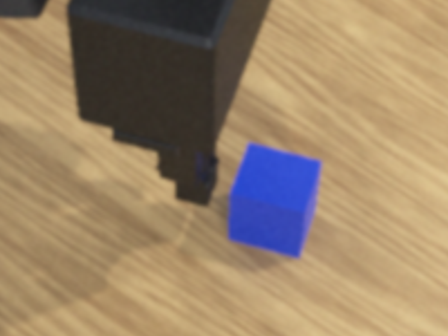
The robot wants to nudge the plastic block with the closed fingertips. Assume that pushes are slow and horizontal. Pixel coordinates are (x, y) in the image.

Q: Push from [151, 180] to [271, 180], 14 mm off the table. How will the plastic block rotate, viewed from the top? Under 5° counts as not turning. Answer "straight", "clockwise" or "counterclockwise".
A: clockwise
